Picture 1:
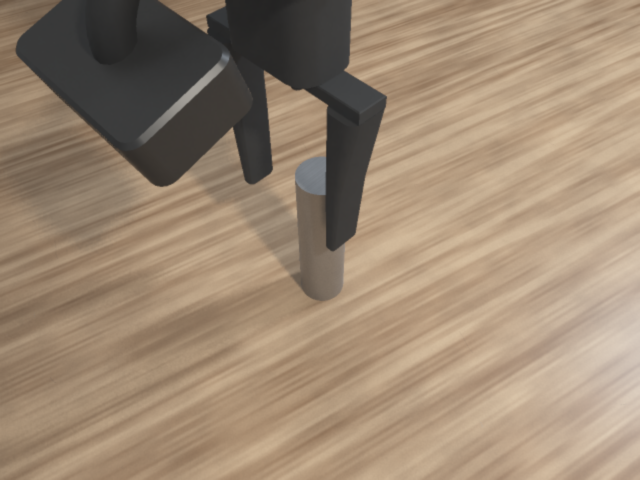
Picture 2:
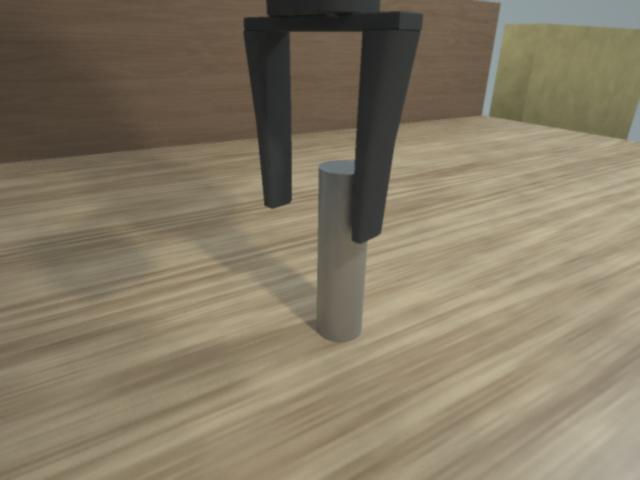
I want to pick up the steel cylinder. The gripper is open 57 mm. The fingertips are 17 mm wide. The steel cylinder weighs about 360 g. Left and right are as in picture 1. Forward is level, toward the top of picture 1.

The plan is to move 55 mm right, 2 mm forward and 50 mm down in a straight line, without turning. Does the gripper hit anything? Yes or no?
No
